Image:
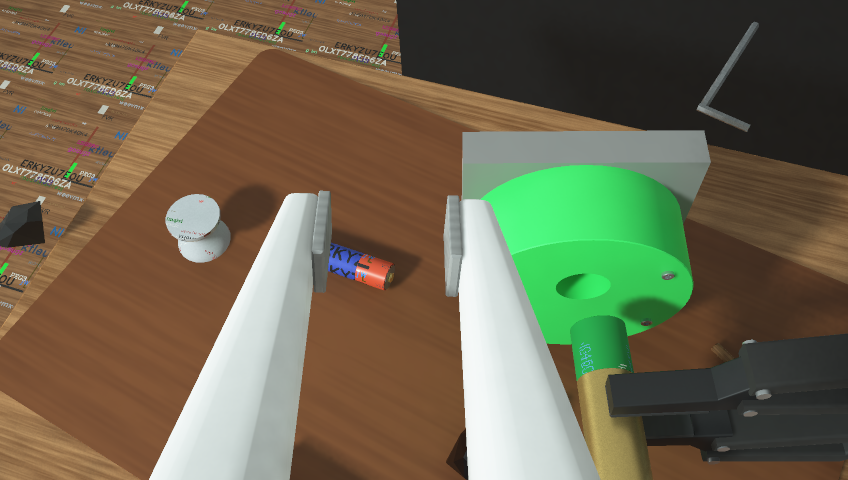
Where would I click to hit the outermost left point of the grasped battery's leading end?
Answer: [569, 330]
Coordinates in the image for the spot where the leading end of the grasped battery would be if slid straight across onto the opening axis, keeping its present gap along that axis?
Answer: [586, 327]
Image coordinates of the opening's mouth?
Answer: [583, 286]
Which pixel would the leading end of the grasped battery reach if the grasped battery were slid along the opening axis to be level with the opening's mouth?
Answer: [593, 286]
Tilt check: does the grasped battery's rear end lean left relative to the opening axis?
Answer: no
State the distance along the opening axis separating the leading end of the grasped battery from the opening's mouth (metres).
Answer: 0.0178 m
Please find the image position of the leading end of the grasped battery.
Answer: [597, 327]
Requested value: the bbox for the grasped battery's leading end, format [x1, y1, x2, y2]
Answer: [569, 314, 625, 339]
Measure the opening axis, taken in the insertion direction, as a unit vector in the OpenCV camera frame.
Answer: [0.02, -0.85, 0.53]
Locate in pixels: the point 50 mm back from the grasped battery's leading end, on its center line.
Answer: [617, 455]
